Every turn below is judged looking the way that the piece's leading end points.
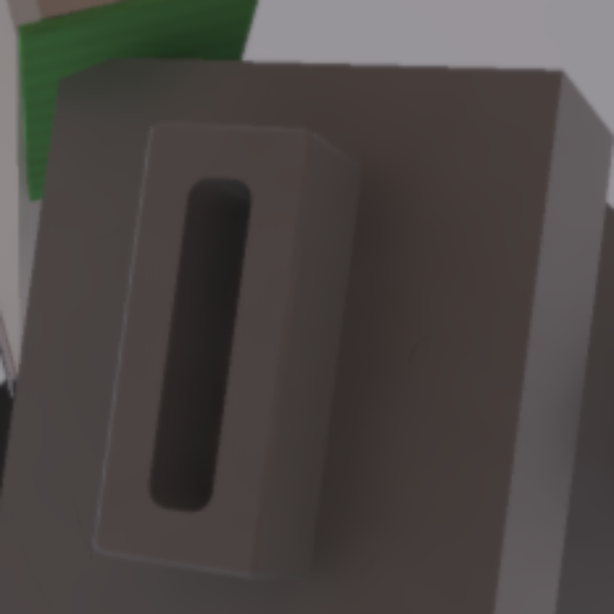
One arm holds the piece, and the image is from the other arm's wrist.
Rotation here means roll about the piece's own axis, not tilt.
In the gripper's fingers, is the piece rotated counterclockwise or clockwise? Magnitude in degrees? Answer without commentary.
24° counterclockwise

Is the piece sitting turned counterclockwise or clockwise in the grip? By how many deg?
24° counterclockwise
